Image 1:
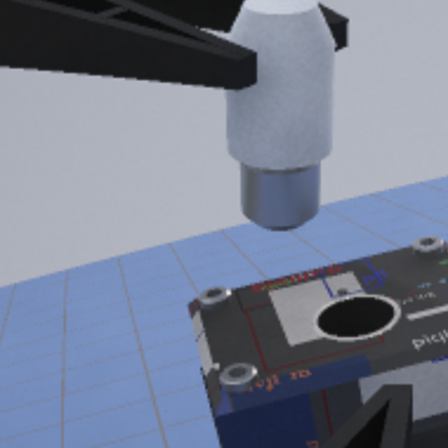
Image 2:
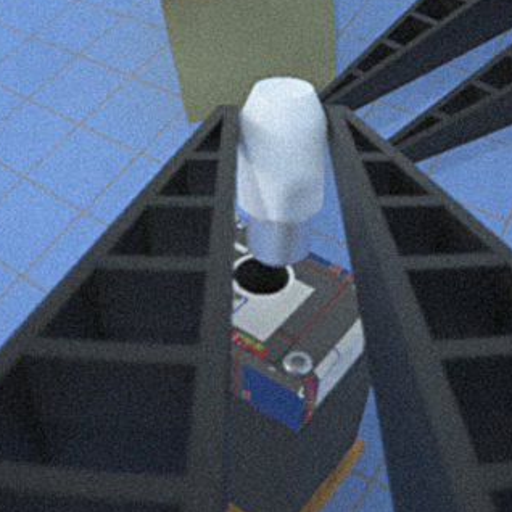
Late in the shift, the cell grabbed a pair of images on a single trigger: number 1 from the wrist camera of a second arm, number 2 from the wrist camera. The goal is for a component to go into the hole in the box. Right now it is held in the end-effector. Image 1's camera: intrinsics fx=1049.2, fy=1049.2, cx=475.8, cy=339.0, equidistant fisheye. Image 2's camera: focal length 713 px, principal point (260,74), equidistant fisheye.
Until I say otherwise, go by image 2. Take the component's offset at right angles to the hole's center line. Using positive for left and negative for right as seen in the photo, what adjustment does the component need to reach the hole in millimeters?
+3.6 mm
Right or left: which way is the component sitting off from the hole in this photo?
right
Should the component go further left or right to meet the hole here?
left
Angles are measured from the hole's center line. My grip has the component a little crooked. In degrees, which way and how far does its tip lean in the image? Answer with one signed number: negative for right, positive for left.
-3°
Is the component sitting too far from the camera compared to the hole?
No
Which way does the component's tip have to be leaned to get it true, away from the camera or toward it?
Away
